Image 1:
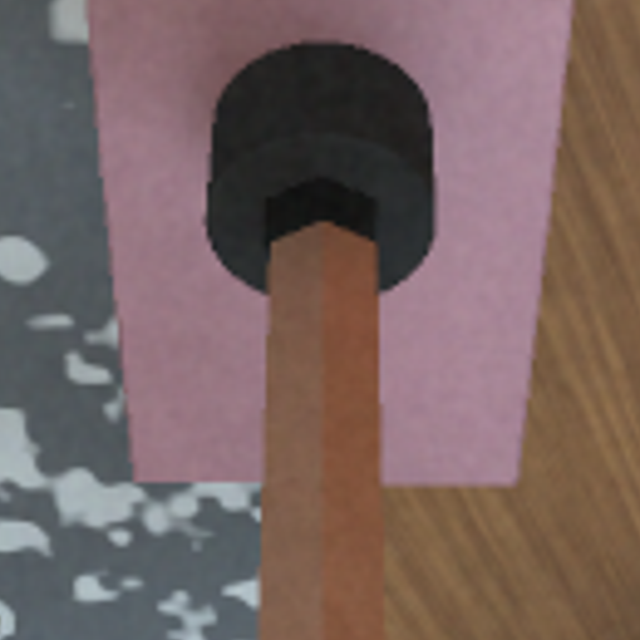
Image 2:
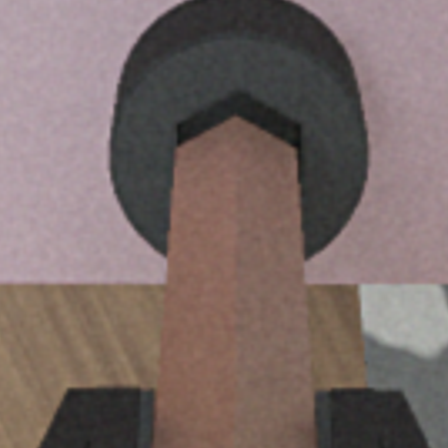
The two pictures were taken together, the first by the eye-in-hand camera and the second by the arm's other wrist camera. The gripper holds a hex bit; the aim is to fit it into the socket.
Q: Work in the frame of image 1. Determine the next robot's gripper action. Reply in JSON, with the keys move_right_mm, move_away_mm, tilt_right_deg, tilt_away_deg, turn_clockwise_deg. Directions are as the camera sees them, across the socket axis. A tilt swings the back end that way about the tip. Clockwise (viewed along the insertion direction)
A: {"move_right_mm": -0.2, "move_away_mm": 0.0, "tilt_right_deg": 0, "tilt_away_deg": 0, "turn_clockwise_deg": 0}
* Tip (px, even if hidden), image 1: (323, 261)
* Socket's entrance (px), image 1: (320, 226)
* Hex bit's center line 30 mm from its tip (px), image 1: (321, 551)
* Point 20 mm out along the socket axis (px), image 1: (318, 403)
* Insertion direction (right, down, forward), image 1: [0.00, -0.78, 0.63]
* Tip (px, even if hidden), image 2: (235, 178)
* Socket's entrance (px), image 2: (239, 159)
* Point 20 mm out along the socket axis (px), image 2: (240, 258)
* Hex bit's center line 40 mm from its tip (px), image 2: (234, 418)
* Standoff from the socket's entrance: 4.2 mm
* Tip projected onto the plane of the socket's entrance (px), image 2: (235, 159)
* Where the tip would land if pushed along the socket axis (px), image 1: (323, 226)
